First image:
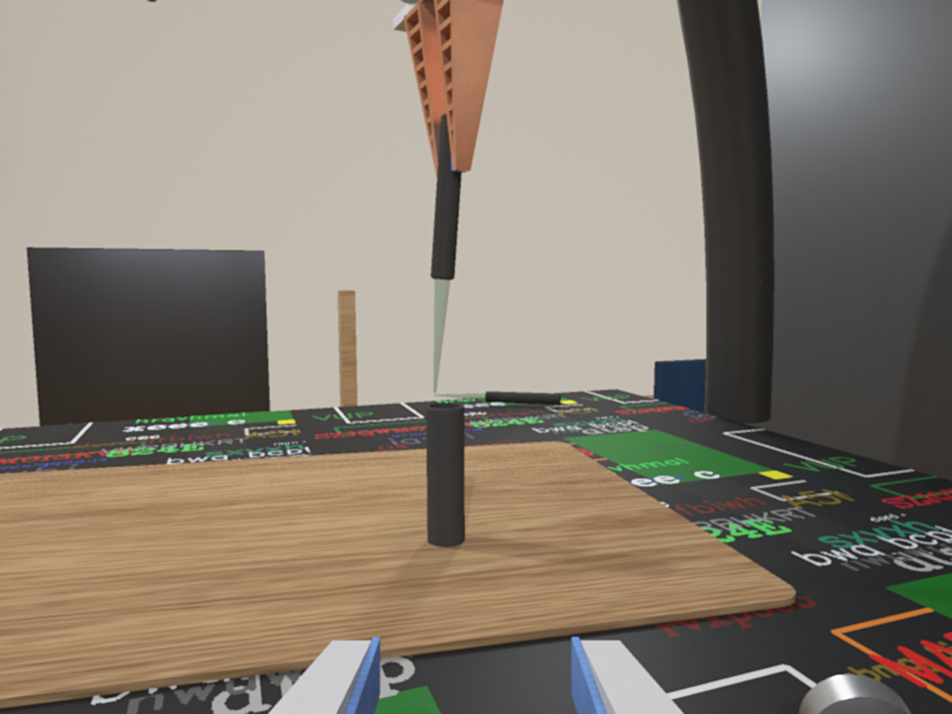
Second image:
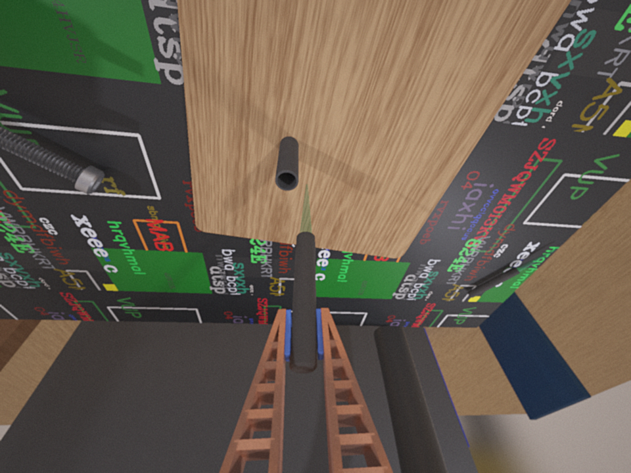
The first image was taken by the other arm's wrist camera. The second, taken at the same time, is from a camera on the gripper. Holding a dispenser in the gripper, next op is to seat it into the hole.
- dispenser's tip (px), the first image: (434, 392)
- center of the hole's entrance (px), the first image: (445, 405)
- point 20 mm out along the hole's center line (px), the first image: (445, 361)
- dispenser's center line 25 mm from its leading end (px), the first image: (438, 339)
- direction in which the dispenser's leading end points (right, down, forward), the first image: [-0.07, 0.99, 0.11]
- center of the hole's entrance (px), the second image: (286, 181)
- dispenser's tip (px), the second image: (306, 184)
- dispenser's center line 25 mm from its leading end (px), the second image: (306, 207)
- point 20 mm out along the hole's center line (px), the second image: (285, 196)
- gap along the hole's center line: 4 mm
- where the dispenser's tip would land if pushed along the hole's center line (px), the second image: (306, 182)
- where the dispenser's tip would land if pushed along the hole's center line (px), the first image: (434, 400)
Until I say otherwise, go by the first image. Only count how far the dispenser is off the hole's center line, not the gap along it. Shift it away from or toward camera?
Toward
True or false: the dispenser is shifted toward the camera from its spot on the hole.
False
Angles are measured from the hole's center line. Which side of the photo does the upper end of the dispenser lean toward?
The right.
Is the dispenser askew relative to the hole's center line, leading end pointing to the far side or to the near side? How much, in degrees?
0.3° to the far side
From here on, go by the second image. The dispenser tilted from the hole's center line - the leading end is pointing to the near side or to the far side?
near side
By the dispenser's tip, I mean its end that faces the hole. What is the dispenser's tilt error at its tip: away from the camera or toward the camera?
The tip is off by 3.9° toward the camera.
